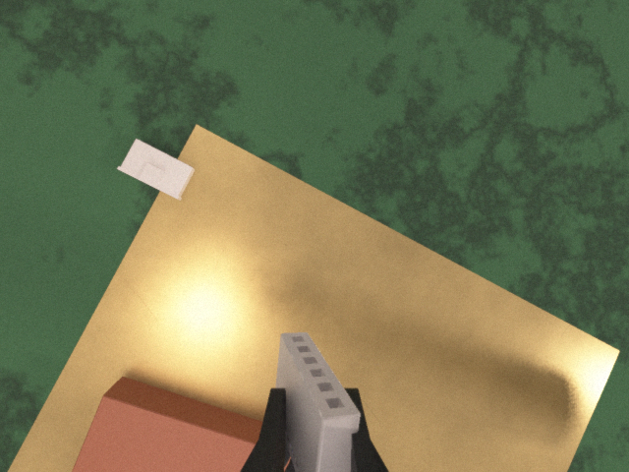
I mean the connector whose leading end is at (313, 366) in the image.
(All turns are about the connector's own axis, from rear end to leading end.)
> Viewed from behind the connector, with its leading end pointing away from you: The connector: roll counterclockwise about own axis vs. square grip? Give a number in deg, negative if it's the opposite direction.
-18

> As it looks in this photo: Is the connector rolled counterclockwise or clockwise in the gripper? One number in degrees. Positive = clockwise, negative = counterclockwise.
-18
